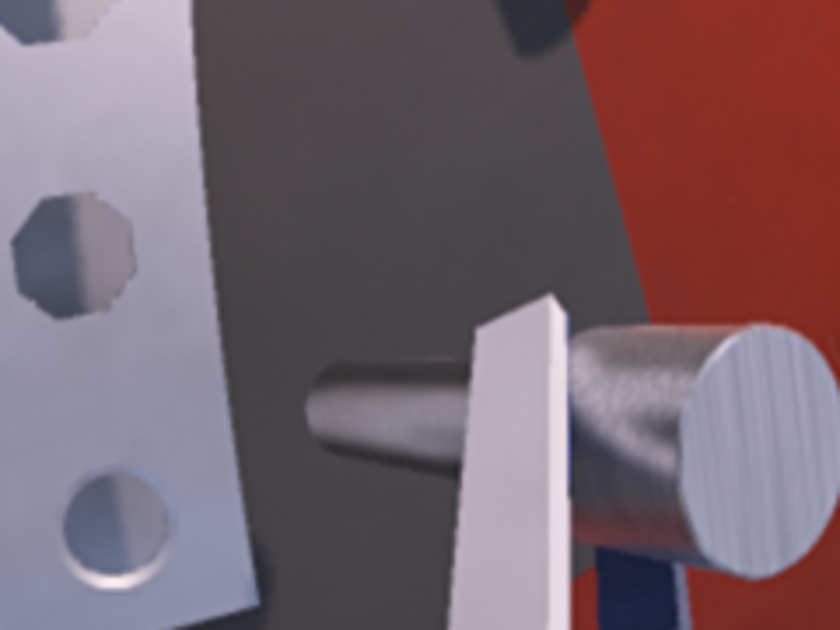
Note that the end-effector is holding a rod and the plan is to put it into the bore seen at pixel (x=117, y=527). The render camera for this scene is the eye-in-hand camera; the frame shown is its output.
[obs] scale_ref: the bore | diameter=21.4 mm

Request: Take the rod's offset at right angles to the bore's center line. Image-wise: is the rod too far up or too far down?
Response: Too far up
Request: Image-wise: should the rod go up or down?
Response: Down
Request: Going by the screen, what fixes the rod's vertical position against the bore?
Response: Bring it lower
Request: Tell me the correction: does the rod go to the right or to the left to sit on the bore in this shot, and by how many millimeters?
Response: To the left, 51.0 millimeters
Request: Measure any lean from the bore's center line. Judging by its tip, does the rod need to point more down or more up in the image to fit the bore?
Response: up
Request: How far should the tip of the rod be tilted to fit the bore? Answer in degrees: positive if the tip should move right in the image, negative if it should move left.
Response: +3°
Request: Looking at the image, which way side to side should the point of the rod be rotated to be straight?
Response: Right
